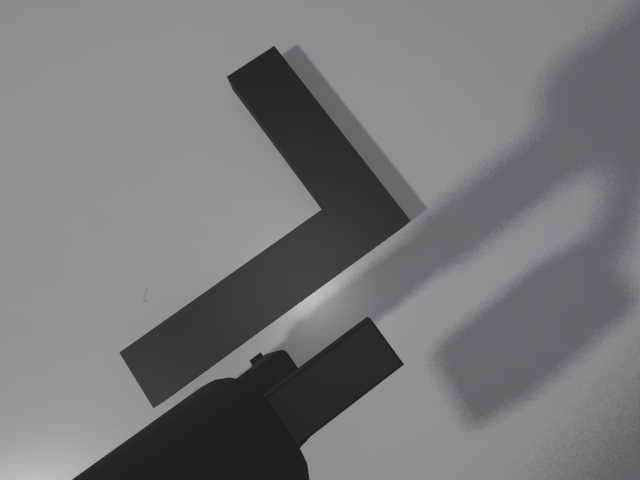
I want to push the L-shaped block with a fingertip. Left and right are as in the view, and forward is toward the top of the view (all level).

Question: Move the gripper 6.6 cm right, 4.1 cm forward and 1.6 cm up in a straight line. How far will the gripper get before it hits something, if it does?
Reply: All the way
